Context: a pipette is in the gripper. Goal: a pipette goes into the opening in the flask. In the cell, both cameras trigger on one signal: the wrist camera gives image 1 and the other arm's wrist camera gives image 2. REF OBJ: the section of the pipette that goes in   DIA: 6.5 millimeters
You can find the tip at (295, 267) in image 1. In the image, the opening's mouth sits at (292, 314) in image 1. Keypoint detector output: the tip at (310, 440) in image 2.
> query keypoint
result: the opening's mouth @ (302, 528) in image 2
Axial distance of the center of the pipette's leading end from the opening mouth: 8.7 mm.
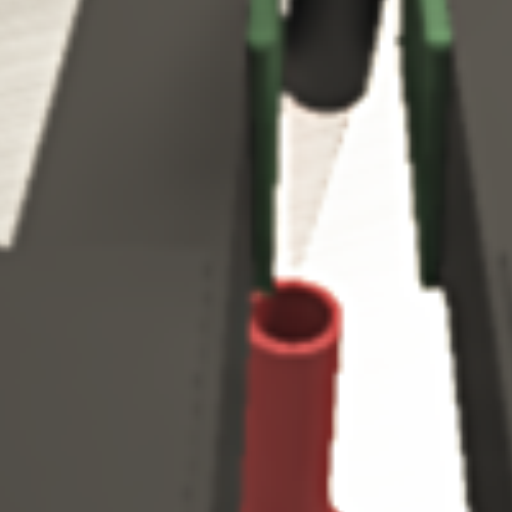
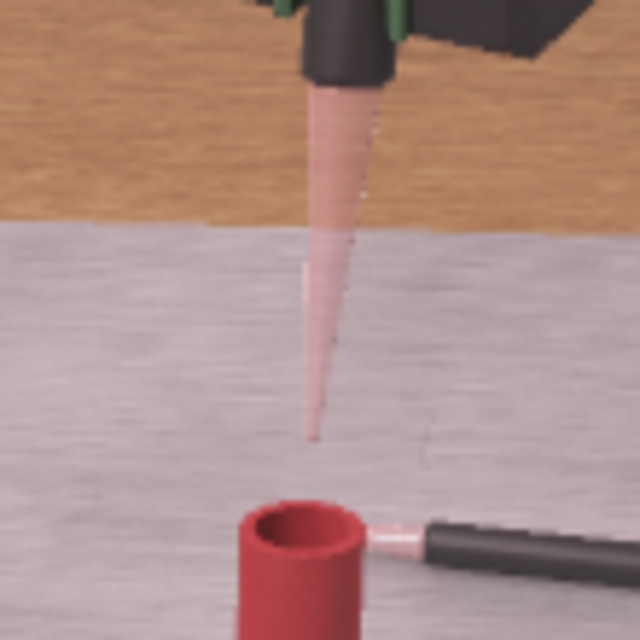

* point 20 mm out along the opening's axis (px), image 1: (297, 183)
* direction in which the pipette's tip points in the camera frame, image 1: [-0.09, 0.67, 0.73]
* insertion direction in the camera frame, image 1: [-0.04, 0.83, 0.56]
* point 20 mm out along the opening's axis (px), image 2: (308, 333)
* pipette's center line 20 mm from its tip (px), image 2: (331, 226)
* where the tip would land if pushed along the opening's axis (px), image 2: (308, 522)
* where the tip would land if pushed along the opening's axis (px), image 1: (292, 322)
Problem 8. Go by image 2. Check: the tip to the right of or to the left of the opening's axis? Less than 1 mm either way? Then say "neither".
neither
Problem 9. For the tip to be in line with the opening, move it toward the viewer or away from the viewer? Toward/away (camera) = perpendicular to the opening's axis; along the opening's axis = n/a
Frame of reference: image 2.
toward
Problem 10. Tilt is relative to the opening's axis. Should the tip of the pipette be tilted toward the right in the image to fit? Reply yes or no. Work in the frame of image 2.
yes
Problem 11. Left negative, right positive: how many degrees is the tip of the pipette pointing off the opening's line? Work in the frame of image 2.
-3.6°
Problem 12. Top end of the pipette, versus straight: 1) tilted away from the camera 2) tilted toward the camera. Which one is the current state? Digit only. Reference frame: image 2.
1
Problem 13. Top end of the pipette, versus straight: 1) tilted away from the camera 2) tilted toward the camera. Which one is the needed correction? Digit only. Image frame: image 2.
2
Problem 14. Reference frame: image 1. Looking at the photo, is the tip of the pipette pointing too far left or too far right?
It's pointing too far left.
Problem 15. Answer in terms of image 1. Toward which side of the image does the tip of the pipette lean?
Left
